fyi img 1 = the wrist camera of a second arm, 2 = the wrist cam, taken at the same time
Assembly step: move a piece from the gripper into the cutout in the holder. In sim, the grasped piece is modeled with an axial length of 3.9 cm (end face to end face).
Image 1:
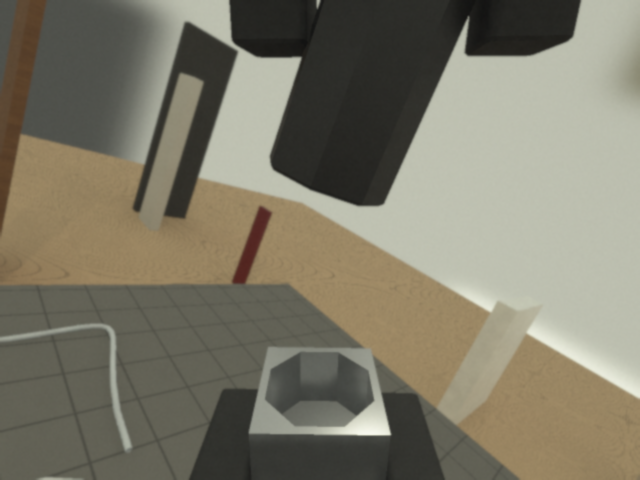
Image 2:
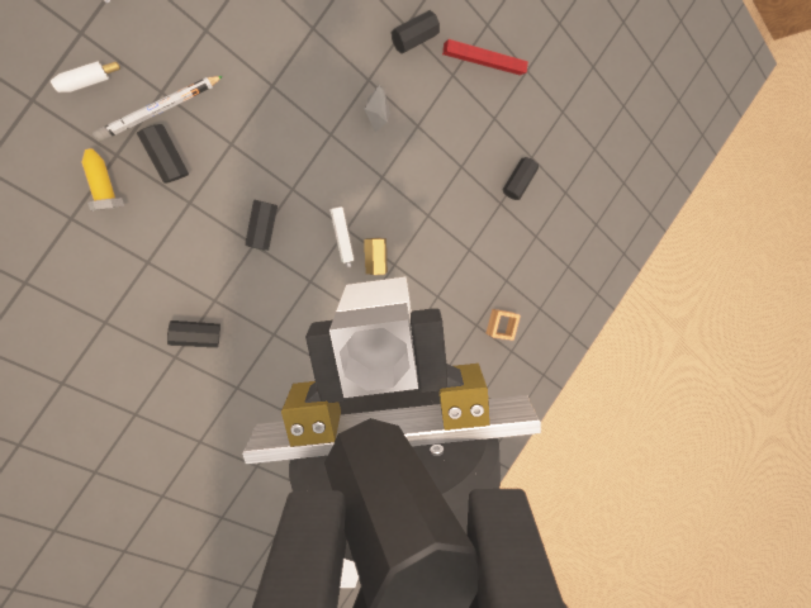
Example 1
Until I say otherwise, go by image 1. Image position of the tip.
[324, 183]

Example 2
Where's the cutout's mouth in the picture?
[319, 384]

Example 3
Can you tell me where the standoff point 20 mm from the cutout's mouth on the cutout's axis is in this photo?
[321, 301]

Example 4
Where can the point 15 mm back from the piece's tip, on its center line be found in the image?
[359, 93]

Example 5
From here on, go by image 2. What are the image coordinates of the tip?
[366, 454]

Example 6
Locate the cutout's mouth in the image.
[374, 360]

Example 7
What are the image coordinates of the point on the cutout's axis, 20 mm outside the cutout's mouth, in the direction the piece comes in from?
[371, 392]

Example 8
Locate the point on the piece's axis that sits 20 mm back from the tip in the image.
[393, 513]

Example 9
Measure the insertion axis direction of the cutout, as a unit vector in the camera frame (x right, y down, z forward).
[-0.01, -0.35, 0.94]

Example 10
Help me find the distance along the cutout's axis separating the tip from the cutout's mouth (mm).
43.8

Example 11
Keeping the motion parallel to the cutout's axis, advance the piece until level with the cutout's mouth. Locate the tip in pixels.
[376, 367]

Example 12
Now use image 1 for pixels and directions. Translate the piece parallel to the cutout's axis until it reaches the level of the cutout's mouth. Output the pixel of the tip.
[319, 394]

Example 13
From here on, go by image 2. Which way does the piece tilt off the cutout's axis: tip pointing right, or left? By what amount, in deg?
19° left

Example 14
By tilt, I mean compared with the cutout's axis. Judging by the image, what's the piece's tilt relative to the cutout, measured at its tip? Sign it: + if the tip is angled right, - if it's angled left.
-19°

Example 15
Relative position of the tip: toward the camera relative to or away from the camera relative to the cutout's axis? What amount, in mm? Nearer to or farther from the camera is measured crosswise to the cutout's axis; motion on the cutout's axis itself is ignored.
2.9 mm away

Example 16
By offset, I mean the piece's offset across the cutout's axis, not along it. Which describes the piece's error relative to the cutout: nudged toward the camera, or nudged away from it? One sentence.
It's nudged away from the camera.

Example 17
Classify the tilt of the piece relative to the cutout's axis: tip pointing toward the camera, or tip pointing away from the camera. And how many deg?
4° away

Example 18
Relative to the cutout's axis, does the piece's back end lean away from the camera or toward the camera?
Toward

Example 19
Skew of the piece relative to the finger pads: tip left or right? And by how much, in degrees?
20° left

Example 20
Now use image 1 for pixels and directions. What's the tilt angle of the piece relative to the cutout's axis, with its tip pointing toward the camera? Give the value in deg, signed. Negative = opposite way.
-1
